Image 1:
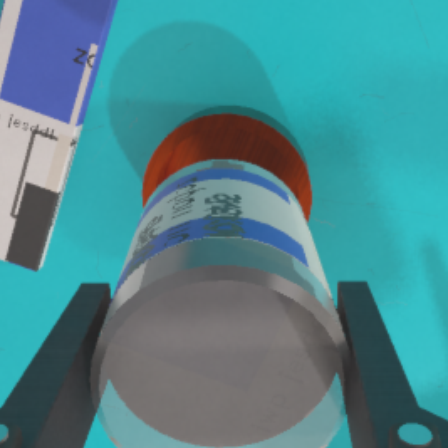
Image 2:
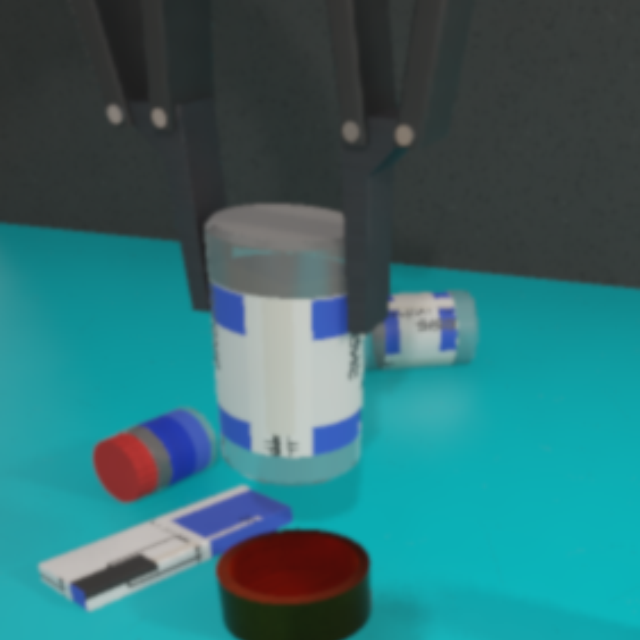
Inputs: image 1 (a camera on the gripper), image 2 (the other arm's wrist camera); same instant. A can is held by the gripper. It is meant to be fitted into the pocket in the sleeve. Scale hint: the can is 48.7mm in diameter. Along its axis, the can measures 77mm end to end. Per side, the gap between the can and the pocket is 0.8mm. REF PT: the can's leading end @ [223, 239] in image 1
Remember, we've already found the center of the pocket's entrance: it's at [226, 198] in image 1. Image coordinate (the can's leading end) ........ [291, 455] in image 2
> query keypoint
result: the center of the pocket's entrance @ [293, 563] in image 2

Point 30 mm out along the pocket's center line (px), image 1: [218, 224]
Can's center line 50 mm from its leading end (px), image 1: [222, 321]
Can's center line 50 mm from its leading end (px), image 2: [288, 313]
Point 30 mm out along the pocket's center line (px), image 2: [288, 491]
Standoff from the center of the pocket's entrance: 44.6 mm
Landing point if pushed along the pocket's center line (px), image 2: [300, 564]
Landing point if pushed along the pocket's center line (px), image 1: [234, 198]
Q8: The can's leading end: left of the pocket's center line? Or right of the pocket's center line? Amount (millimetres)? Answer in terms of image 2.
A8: Right, 2.3 mm
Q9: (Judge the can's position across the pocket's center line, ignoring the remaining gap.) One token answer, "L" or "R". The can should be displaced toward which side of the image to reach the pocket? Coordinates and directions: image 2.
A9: L
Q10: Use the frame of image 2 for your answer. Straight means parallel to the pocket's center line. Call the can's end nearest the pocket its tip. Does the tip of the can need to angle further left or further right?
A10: Further right
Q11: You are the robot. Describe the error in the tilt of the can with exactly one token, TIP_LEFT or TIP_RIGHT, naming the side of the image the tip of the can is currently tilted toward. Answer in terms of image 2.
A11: TIP_LEFT
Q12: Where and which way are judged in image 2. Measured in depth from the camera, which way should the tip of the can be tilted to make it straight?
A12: Toward the camera
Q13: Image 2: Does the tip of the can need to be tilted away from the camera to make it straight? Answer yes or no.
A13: no
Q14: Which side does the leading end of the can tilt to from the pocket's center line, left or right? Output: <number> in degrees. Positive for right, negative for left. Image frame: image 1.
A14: -5
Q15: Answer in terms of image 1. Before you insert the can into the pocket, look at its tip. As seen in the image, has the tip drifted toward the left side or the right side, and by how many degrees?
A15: The left side, 5 degrees
